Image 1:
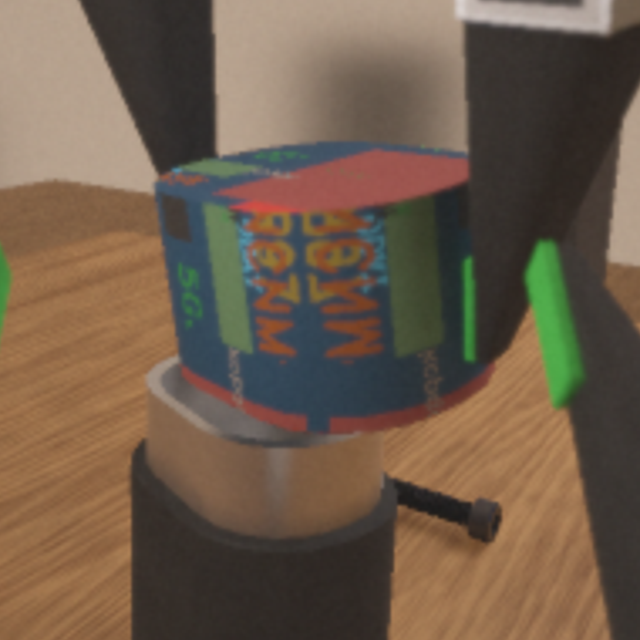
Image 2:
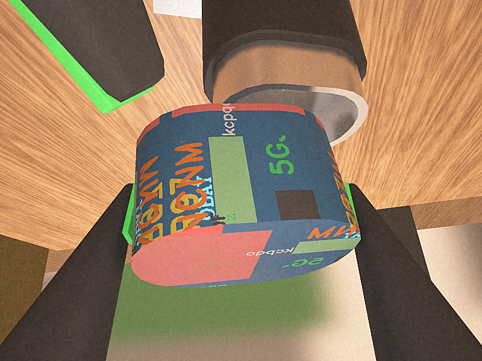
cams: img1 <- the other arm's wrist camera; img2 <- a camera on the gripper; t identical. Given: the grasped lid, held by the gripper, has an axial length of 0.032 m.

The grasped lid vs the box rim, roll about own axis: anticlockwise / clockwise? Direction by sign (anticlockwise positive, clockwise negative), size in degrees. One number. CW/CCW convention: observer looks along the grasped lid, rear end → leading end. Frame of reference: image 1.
3
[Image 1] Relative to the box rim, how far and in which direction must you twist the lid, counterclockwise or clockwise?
Twist it 3° clockwise.
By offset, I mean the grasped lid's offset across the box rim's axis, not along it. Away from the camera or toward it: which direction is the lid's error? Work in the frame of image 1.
Toward the camera.
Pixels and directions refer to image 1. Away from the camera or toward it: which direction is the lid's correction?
Away from the camera.
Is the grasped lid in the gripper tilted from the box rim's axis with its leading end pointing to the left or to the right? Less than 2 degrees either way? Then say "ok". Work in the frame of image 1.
Right
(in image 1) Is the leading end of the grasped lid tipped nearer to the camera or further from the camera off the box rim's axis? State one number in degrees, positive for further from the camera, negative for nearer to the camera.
3
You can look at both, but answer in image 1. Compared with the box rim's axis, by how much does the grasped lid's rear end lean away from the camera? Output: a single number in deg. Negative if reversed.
-3
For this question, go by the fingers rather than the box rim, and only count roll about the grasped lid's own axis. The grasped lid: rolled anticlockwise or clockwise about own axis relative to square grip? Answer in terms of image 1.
Clockwise
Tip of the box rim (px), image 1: (262, 390)
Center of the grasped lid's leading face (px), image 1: (330, 360)
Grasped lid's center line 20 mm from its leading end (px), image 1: (318, 243)
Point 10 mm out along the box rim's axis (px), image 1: (263, 338)
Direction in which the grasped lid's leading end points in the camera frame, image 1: [0.11, 0.96, 0.26]
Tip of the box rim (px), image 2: (289, 123)
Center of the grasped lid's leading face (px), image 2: (232, 154)
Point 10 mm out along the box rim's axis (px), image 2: (293, 151)
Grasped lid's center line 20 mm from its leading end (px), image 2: (242, 216)
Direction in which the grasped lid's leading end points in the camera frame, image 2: [-0.13, -0.84, 0.53]
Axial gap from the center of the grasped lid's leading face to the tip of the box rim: 12 mm
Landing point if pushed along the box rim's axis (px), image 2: (230, 121)
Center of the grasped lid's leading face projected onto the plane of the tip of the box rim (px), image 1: (327, 427)
